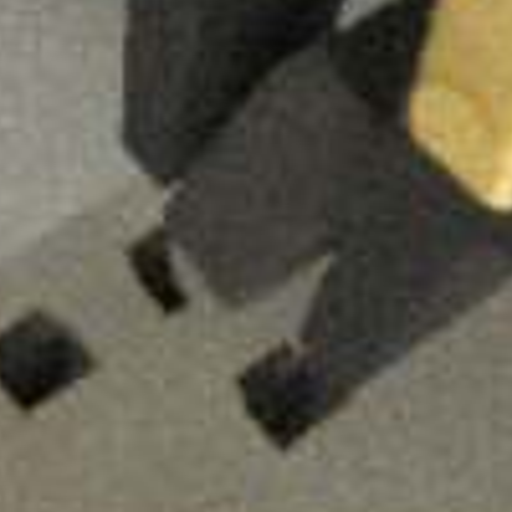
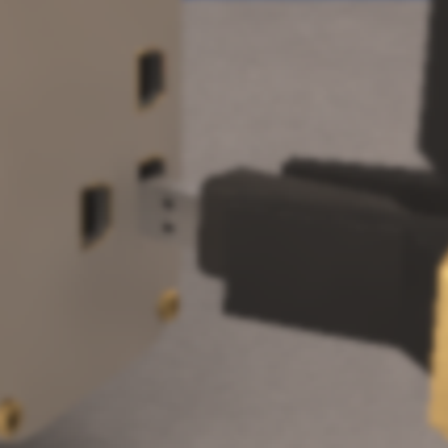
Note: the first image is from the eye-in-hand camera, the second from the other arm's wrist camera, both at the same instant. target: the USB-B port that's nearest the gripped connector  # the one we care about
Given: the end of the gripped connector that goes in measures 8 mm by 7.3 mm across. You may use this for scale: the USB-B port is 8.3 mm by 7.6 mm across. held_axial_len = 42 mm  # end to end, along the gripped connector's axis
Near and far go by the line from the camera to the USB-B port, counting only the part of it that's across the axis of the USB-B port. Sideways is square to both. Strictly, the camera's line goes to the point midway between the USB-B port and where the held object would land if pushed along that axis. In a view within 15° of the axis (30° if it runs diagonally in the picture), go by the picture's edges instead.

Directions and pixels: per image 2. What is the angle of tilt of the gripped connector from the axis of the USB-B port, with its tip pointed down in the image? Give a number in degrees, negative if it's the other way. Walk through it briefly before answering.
Tip at [154, 203]
10 mm back along its center line: [208, 216]
If it were straight, that would be at [215, 213]
The difference has a component of 4.6 px down in the image
At about 7.01 px/mm, that's 4.6 / 7.01 = 0.7 mm
Its rear end leans asin(0.7 / 10) = 4° that way, so its tip points up in the image
Answer: -4

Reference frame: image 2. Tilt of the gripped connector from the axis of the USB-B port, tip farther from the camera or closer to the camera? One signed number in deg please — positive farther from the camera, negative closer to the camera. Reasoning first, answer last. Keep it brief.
If it were straight, the gripped connector would be seen about 62° from end-on
It's seen about 52° from end-on
Its rear end leans 62 - 52 = 10° closer to the camera, so its tip points farther from the camera
Answer: 10

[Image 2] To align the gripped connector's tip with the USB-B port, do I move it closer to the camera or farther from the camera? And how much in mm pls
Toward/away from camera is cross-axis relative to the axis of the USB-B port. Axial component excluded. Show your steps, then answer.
Image 2: tip at [154, 203], USB-B port at [151, 184]
Image 1: tip at [213, 265], USB-B port at [176, 262]
Let g be the gap along the axis, d the offset away from image 2's camera, and s the offset downward in image 2
s ≈ 2.6 mm
In image 2 it looks 0.7 mm out along the axis: 0.88 g + 0.47 d = 0.7
In image 1 it looks 3.2 mm across the axis (right is positive): -0.61 d + 0.8 s = 3.2
Solving: g = 1.8 mm, d = -1.8 mm
Answer: Farther, 1.8 mm
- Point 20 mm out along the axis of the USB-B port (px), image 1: [216, 152]
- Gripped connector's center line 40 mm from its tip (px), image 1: [411, 73]
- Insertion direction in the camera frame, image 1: [-0.03, 0.44, 0.90]
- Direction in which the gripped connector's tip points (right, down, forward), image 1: [-0.14, 0.30, 0.94]
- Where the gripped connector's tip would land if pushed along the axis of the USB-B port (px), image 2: [142, 201]
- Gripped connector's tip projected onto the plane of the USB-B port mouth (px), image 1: [209, 274]
